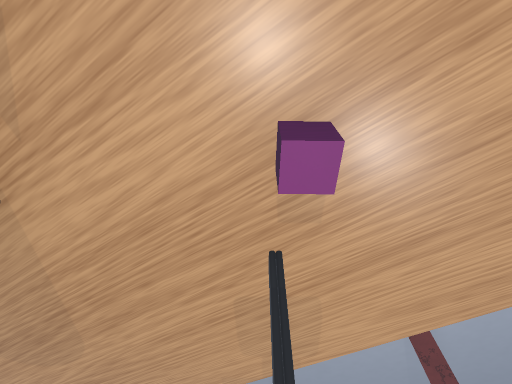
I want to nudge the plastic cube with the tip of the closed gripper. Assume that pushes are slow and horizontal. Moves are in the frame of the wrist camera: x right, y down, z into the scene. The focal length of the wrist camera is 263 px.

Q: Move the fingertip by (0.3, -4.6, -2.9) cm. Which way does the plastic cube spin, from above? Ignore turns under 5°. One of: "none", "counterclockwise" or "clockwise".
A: clockwise

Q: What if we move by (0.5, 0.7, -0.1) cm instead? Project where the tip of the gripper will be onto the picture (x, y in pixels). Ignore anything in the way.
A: (283, 270)
